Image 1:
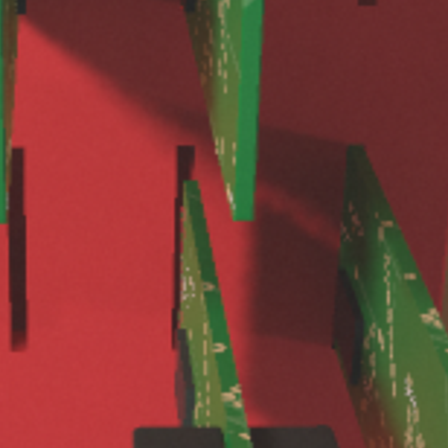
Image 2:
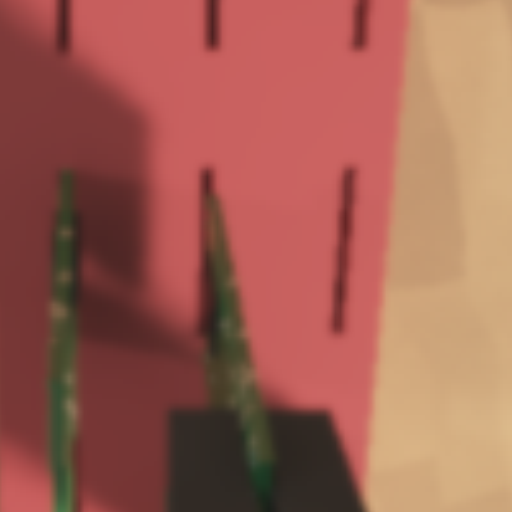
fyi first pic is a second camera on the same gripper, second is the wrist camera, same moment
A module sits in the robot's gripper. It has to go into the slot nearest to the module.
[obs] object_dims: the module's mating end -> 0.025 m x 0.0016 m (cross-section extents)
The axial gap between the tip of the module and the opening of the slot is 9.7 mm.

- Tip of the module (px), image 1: (187, 285)
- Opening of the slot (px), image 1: (182, 251)
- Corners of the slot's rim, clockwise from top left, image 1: (176, 145), (194, 145), (188, 349), (171, 350)
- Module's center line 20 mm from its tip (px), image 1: (199, 363)
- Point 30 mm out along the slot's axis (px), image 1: (201, 363)
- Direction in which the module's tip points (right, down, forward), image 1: [0.00, -0.49, 0.87]
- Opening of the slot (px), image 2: (206, 254)
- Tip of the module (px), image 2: (211, 281)
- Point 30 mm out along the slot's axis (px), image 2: (221, 347)
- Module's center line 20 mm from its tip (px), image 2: (221, 346)
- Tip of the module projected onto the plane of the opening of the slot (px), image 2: (206, 253)
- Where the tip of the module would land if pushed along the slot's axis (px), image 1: (181, 252)

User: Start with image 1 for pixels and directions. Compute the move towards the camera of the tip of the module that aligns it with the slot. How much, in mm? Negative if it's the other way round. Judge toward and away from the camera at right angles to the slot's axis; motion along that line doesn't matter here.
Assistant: 0

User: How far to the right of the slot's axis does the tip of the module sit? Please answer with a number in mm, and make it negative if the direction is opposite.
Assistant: 0

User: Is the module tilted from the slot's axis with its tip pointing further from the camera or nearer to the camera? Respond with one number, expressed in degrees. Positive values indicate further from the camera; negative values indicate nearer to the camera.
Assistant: 0

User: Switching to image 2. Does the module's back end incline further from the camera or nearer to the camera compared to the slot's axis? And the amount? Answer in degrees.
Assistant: 0 degrees
